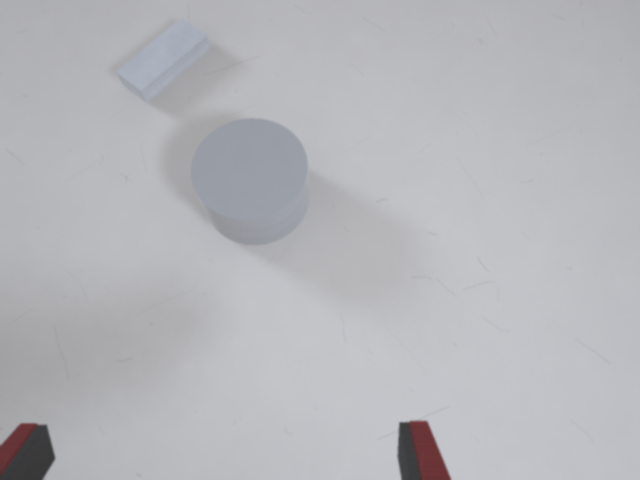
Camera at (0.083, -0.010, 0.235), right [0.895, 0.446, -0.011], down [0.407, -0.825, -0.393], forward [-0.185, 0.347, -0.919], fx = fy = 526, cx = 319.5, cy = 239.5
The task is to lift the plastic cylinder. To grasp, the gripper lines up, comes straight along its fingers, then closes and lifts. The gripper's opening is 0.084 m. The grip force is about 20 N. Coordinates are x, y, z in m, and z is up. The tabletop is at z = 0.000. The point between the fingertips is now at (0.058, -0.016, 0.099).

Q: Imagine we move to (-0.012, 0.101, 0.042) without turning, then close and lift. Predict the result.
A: The fingers miss it, and close on air.

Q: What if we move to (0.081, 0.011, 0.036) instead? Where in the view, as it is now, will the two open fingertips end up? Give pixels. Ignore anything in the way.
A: (231, 405) and (463, 403)

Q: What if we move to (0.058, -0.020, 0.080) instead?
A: (75, 457) and (383, 455)

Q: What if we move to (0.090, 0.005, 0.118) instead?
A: (190, 413) and (587, 410)
